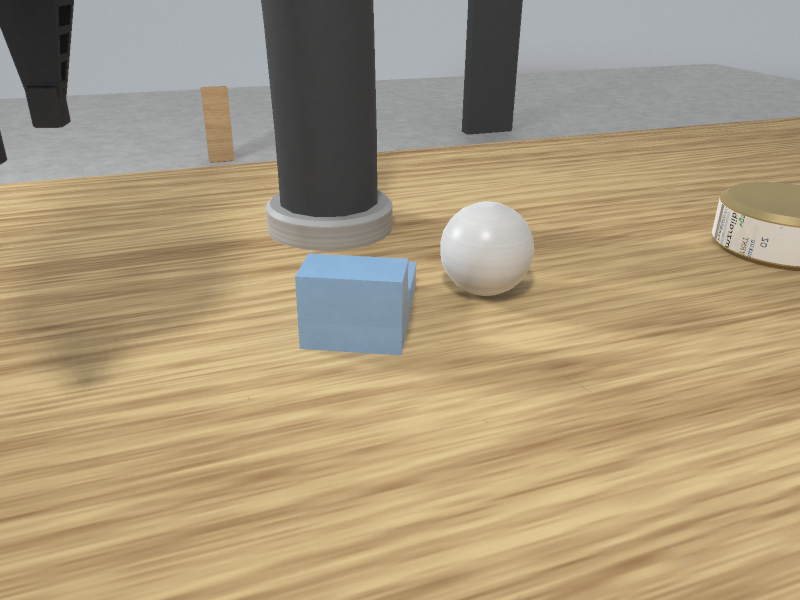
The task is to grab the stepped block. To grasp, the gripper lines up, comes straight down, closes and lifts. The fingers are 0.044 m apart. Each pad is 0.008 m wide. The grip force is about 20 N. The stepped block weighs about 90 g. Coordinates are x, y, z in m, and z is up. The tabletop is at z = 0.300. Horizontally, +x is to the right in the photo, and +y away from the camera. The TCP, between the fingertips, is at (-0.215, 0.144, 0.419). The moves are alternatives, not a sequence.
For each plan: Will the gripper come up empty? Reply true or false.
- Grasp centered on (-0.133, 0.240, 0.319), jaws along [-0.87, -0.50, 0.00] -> true
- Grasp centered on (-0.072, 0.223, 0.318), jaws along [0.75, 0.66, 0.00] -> true
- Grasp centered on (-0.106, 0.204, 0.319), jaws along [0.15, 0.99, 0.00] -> true
